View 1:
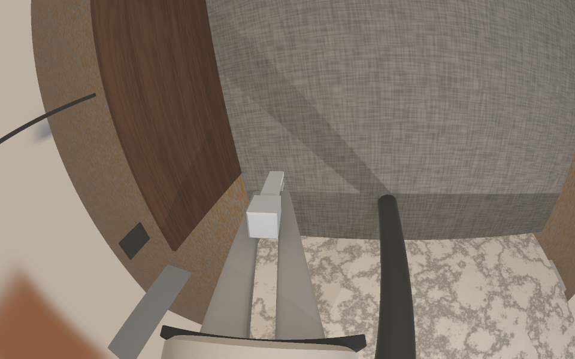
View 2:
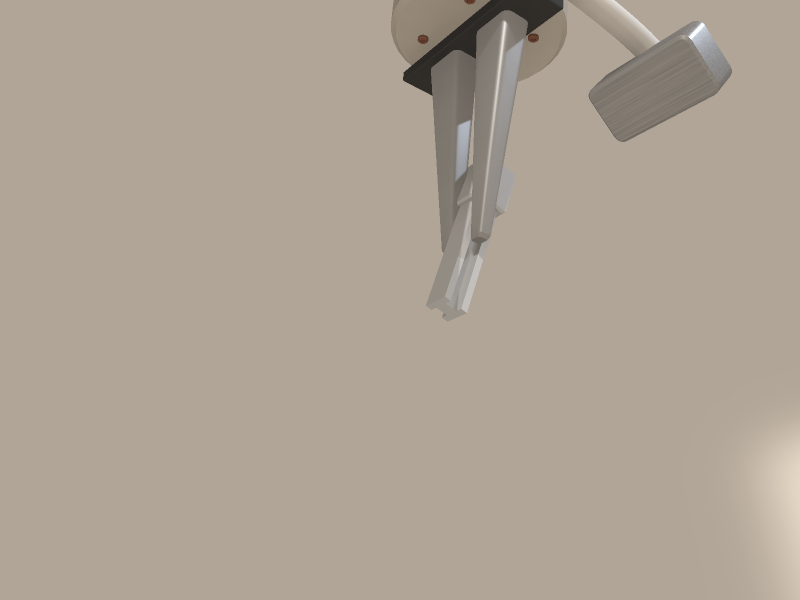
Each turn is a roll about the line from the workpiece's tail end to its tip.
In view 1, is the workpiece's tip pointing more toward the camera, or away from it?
away
